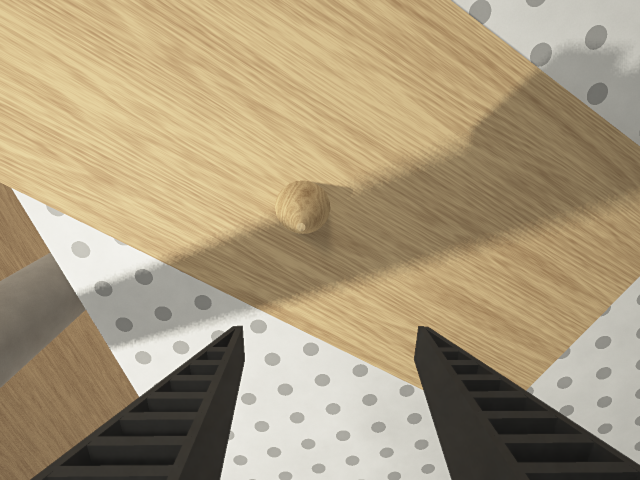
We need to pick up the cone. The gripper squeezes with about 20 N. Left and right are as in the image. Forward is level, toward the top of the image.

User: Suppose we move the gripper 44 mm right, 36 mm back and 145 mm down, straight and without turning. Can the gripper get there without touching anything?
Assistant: Yes.

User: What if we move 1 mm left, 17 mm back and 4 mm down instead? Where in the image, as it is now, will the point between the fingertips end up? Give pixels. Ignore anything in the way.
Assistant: (328, 370)

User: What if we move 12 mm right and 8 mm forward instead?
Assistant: (362, 326)

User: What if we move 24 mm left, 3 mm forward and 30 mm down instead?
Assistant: (276, 297)
